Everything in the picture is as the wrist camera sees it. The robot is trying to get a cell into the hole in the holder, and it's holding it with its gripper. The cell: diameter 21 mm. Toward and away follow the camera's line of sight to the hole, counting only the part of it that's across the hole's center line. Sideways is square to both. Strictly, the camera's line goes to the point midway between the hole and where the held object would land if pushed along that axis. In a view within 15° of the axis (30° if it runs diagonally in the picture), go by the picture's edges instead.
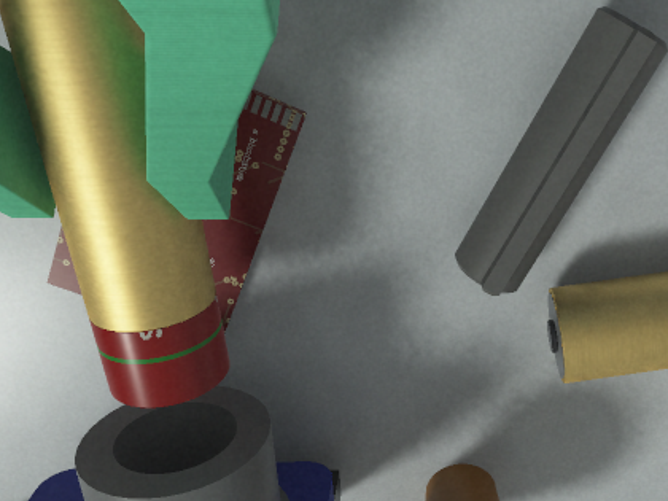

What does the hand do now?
Tilt the cell's rear end 2.1° right, pivoting on its leading end. Shift the cell 1.2 mm left. Then push it straight in.
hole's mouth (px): [176, 435]
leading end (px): [171, 375]
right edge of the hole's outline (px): [236, 421]
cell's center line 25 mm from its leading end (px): [142, 253]
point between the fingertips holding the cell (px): [127, 161]
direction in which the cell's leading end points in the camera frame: [0.01, 0.89, 0.46]
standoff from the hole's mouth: 13.8 mm
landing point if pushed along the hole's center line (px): [183, 435]
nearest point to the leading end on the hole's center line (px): [164, 375]
